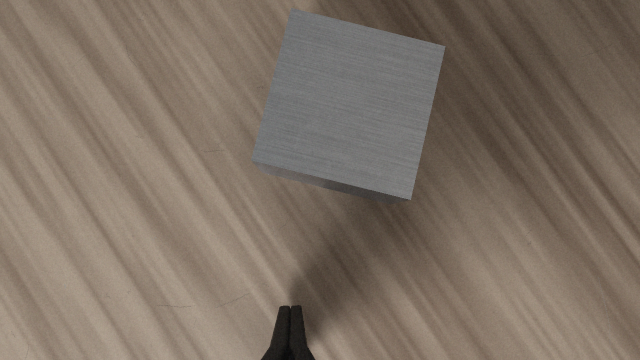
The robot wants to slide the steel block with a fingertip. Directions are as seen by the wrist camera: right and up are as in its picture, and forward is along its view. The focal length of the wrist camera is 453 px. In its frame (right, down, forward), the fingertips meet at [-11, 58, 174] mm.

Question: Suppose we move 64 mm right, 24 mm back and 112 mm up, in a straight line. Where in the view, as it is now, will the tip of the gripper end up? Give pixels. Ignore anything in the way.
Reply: [479, 20]

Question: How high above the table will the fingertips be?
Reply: 41 mm

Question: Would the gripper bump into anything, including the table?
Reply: Yes
